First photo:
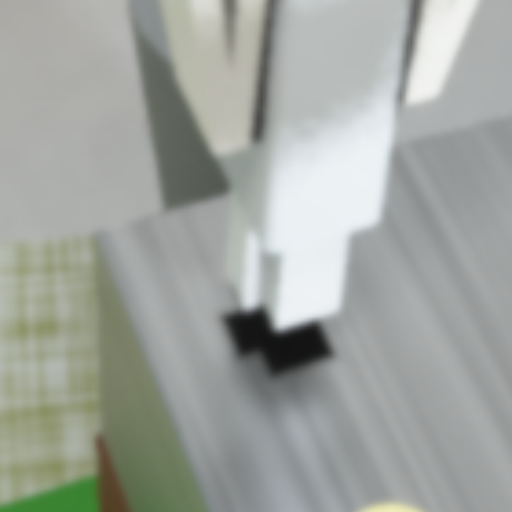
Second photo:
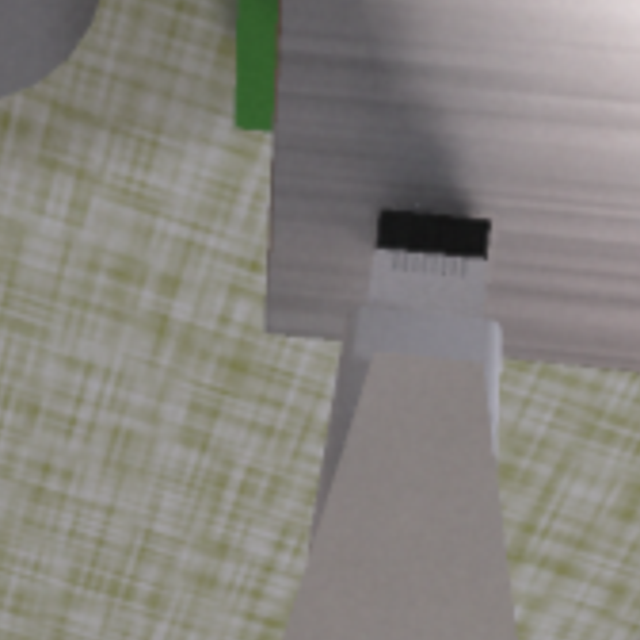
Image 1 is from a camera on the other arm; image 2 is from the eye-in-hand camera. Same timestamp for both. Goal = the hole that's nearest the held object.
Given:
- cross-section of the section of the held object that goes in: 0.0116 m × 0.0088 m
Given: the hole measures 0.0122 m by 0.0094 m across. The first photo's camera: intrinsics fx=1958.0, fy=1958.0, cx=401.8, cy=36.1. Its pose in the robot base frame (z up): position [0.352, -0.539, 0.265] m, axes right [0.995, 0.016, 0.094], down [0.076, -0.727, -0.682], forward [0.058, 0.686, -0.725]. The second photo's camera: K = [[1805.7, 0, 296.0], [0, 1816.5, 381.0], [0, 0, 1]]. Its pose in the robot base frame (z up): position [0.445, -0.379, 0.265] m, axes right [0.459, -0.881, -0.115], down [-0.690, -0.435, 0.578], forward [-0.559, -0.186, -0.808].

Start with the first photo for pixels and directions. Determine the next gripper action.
It's lined up and straight, so slide it straight in.
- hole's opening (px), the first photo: (282, 320)
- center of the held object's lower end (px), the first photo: (285, 276)
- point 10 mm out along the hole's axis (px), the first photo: (287, 262)
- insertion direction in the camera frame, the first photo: [-0.09, 0.68, 0.73]
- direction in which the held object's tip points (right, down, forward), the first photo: [-0.10, 0.68, 0.72]
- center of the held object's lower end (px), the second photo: (428, 280)
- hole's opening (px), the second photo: (432, 242)
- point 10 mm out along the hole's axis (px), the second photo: (427, 292)
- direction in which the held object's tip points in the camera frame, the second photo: [0.11, -0.57, 0.81]
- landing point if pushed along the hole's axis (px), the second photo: (432, 242)
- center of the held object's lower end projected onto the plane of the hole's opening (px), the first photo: (282, 320)

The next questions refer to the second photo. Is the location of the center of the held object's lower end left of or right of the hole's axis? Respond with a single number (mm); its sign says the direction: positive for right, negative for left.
0.0
